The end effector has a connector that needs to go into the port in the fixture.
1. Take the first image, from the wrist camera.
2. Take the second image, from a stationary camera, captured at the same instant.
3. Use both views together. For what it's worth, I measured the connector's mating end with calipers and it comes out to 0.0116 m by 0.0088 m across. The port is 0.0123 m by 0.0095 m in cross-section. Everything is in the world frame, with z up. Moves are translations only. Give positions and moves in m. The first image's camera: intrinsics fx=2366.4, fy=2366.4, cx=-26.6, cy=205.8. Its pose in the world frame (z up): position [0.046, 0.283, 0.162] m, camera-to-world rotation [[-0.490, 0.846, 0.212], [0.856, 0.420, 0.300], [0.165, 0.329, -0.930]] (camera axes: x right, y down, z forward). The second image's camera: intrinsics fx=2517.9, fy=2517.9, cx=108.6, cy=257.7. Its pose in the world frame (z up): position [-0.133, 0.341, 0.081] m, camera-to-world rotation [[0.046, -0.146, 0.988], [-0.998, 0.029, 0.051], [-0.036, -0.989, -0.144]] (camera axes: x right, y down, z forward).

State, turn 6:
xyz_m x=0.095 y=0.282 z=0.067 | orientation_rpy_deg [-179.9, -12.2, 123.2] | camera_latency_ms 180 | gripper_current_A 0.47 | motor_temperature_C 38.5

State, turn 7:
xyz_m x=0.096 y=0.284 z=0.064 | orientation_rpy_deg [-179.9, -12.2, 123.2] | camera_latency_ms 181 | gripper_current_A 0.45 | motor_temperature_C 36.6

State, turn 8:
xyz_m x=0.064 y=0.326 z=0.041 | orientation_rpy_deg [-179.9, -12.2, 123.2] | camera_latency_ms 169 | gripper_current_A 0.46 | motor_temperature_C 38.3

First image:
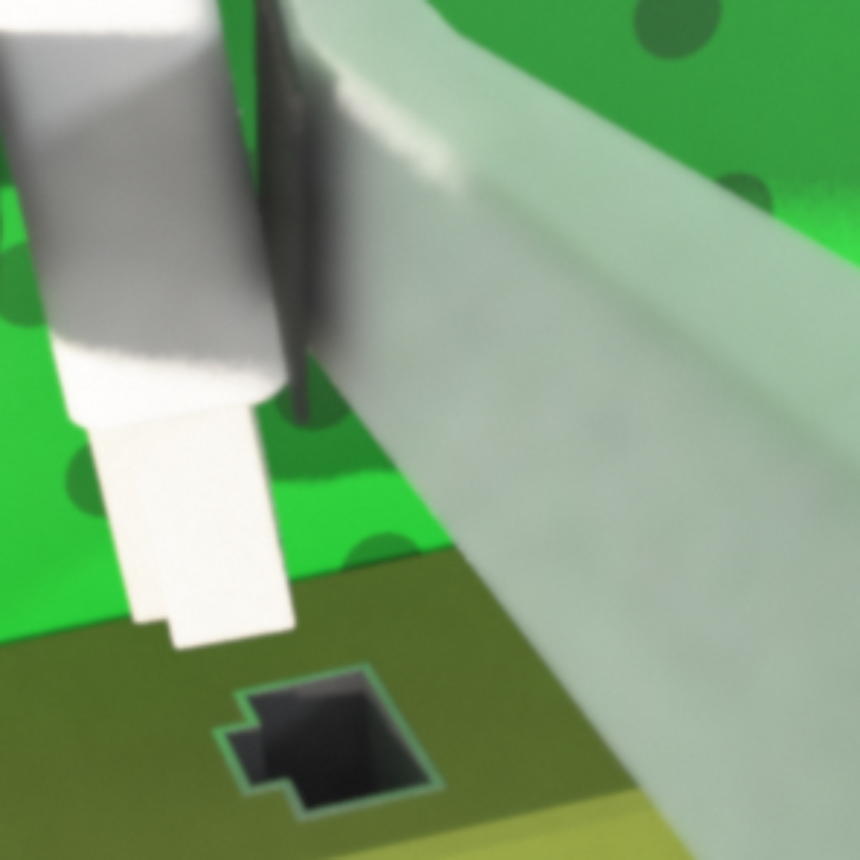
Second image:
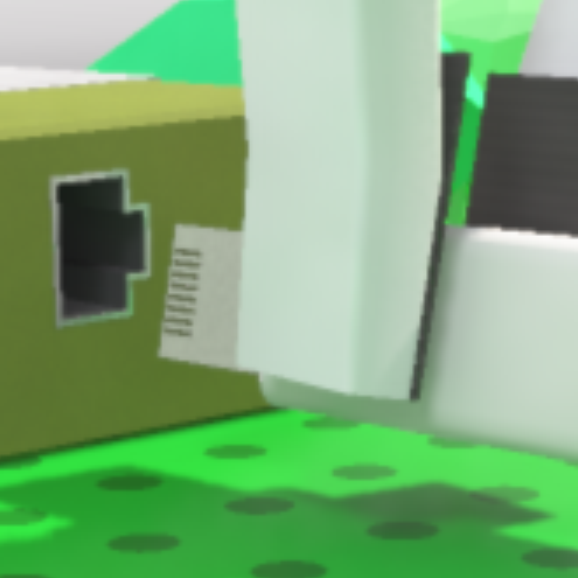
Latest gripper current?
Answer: 0.46 A
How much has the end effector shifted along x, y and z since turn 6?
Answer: x=-0.031 y=0.044 z=-0.026
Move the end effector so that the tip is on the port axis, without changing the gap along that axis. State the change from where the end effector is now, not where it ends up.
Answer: x=-0.003 y=0.003 z=0.004
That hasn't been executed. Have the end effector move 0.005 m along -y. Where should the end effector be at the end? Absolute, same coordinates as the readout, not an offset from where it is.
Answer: x=0.064 y=0.321 z=0.041
